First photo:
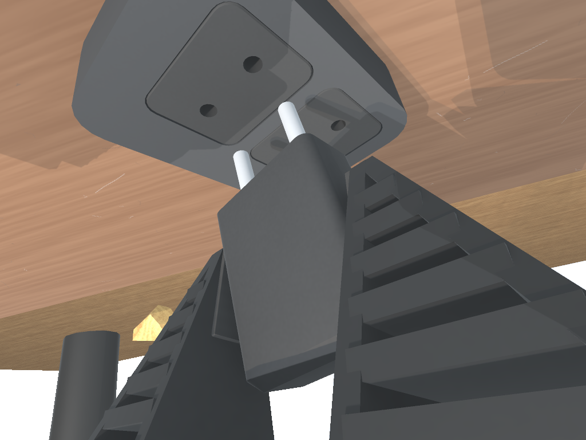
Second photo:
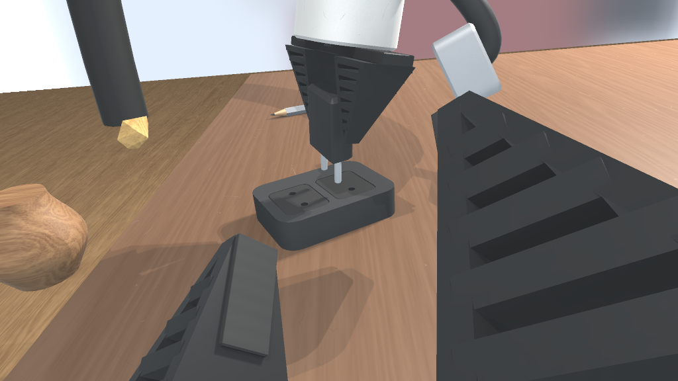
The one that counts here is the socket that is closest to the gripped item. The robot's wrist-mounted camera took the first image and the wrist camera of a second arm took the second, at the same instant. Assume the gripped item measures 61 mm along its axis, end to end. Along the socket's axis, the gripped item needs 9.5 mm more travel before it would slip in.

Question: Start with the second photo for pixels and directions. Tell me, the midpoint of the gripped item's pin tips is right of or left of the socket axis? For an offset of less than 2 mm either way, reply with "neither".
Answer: Left
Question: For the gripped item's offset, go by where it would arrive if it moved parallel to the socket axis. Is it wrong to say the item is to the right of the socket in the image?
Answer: Yes
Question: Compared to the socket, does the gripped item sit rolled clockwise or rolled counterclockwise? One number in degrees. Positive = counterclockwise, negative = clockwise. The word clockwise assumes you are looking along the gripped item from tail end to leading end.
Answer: 0
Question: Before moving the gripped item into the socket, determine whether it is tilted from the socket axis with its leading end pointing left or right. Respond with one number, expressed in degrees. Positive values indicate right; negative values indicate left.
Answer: -4
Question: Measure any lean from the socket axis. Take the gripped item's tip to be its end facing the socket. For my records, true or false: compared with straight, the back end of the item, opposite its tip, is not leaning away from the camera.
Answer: True
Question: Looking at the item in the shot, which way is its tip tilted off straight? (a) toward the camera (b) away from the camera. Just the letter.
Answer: b
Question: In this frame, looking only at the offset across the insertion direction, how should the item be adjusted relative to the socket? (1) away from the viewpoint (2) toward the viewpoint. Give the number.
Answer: 1
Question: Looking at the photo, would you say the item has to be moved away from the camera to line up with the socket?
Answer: Yes
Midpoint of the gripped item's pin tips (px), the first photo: [262, 132]
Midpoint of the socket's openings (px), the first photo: [229, 89]
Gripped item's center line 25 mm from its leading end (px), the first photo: [284, 205]
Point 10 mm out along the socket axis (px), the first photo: [232, 117]
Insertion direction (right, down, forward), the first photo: [-0.16, -0.88, 0.45]
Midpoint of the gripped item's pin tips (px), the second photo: [330, 175]
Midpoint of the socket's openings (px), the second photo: [344, 184]
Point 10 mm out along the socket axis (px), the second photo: [343, 171]
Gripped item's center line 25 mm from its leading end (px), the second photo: [330, 142]
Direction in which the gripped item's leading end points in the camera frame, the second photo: [0.00, 0.83, 0.55]
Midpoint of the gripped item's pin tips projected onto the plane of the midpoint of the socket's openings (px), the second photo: [332, 188]
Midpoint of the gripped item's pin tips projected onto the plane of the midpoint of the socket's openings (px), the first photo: [258, 106]
